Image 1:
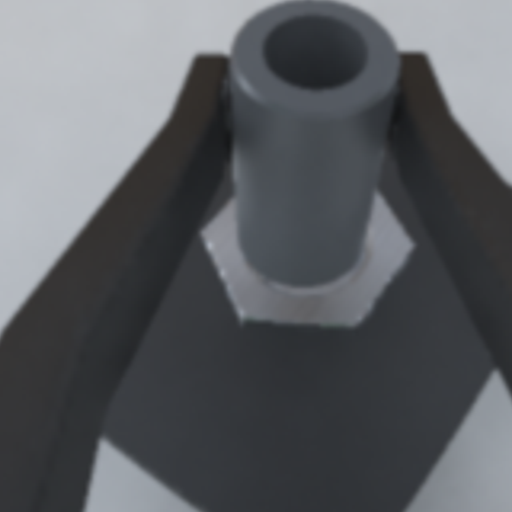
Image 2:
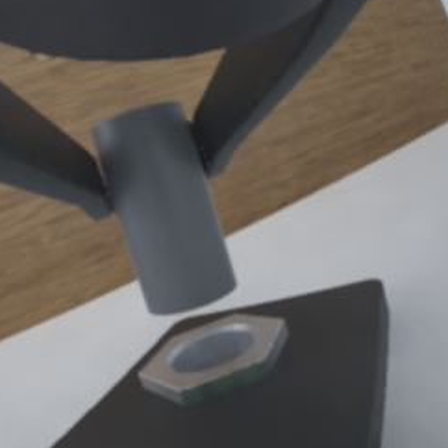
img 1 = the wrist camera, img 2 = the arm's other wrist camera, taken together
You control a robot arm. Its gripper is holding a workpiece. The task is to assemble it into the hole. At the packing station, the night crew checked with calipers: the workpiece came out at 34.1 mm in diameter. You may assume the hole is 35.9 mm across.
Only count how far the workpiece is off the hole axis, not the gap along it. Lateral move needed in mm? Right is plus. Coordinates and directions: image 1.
1.4 mm
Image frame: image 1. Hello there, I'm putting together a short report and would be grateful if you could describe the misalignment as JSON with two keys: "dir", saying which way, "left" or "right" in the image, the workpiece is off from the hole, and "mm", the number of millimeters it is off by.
{"dir": "left", "mm": 1.4}
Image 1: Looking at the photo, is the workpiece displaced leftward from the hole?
Yes
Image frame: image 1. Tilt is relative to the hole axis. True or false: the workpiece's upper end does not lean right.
false
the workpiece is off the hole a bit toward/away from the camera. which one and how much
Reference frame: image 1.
toward, 13.8 mm
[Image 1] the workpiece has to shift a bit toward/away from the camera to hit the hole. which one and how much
away, 13.8 mm
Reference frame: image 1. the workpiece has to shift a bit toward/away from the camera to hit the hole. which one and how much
away, 13.8 mm
